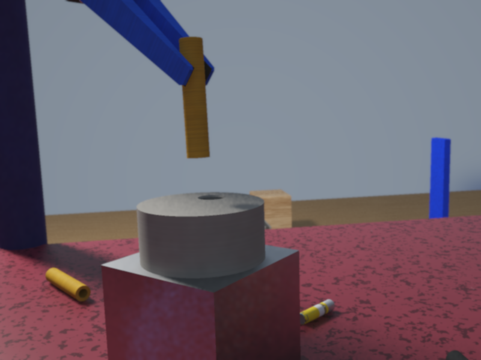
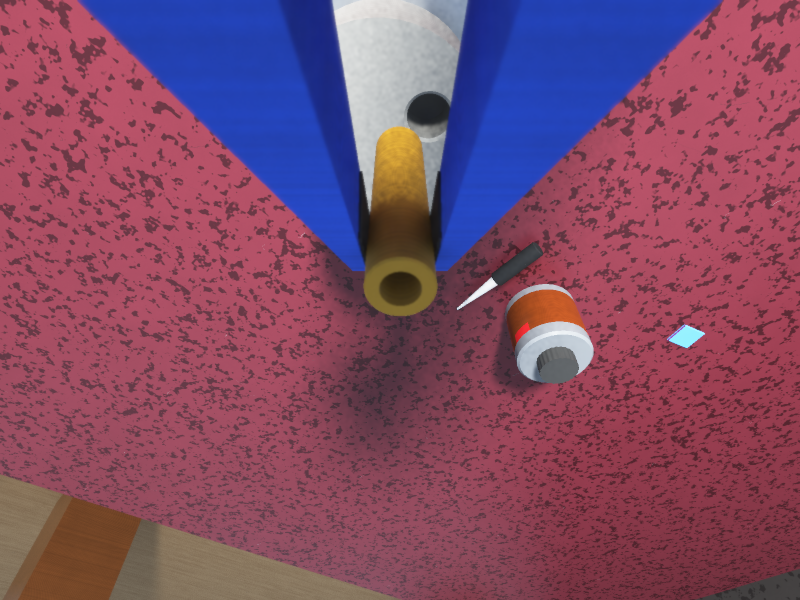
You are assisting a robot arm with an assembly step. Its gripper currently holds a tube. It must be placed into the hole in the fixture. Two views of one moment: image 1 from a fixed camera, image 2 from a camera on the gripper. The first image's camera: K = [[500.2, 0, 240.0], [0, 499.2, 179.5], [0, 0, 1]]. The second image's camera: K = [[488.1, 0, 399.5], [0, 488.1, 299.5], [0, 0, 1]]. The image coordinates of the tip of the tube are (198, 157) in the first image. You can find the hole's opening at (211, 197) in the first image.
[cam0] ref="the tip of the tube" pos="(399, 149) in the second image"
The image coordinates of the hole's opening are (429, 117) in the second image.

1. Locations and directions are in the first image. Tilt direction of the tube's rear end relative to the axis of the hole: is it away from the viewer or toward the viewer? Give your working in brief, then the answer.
If it were straight, the tube would be seen about 85° from end-on
It's seen about 86° from end-on
Its rear end leans 86 - 85 = 1° away from the viewer, so its tip points toward the viewer
Answer: Away

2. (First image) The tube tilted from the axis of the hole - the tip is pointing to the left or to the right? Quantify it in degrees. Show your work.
Tip at (198, 157)
50 mm back along its center line: (193, 86)
If it were straight, that would be at (195, 86)
The difference has a component of 1.7 px to the left
At about 1.43 px/mm, that's 1.7 / 1.43 = 1.2 mm
Its rear end leans asin(1.2 / 50) = 1° that way, so its tip points to the right
Answer: 1 deg right

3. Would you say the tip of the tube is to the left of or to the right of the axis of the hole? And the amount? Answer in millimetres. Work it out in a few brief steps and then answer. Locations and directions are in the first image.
Tip at (198, 157), hole at (211, 197)
Gap along the axis ≈ 30.8 mm
Pushed straight in, it lands at (200, 199)
Its miss has a component of 11.5 px to the left
Scale that way ≈ 1.37 px/mm
Offset = 11.5 / 1.37 = 8.4 mm
Answer: 8.4 mm left

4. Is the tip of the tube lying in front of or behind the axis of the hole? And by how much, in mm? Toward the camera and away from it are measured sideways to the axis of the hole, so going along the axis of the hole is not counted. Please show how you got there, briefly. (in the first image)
The first image: tip at (198, 157), hole at (211, 197)
The second image: tip at (399, 149), hole at (429, 117)
Let g be the gap along the axis, d the offset away from the first image's camera, and s the offset to the right in the first image
s ≈ -8.4 mm
In the first image it looks 28.8 mm out along the axis: 0.98 g + 0.17 d = 28.8
In the second image it looks -12.0 mm across the axis (right is positive): 0.82 d + 0.58 s = -12.0
Solving: g = 30.9 mm, d = -8.7 mm
Answer: 8.7 mm in front
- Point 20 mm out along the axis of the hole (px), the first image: (210, 170)
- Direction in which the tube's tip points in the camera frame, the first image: [0.06, 0.99, 0.11]
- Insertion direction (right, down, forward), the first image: [0.03, 0.99, 0.14]
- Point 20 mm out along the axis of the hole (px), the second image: (431, 137)
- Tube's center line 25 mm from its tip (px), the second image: (399, 179)
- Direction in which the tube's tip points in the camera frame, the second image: [-0.01, -0.62, 0.79]
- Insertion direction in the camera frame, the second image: [0.00, -0.65, 0.76]
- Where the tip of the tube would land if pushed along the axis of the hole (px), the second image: (399, 118)

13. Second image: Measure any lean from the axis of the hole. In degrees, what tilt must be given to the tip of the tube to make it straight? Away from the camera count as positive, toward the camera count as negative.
-2°

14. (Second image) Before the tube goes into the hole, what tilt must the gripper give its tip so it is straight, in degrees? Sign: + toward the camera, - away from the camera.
+2°
